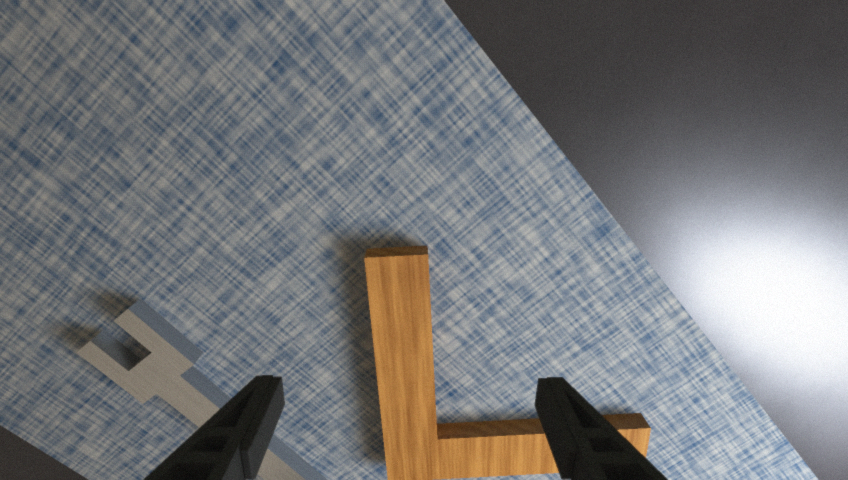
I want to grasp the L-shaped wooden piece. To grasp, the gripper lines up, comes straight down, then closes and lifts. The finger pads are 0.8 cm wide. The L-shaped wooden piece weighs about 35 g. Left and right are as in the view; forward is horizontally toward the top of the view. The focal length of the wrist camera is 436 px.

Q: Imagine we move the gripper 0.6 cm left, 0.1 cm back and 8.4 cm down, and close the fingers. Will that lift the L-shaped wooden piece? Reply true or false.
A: true
